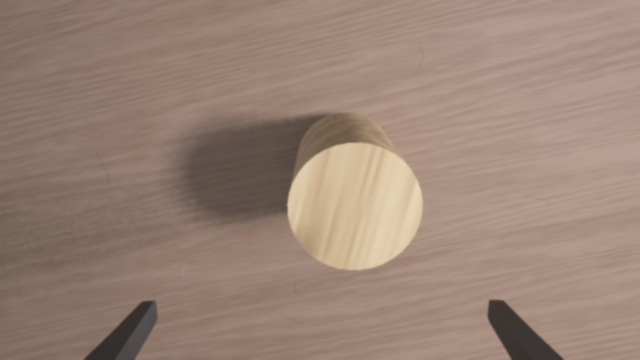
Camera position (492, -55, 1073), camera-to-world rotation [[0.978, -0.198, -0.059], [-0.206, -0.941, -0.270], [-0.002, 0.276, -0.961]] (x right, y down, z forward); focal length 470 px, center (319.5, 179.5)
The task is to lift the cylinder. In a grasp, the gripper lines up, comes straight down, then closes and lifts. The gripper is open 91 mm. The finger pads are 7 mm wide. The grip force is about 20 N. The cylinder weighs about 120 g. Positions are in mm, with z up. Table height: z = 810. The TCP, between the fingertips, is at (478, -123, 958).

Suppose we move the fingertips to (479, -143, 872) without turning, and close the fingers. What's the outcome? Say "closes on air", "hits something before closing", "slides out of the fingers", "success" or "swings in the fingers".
slides out of the fingers
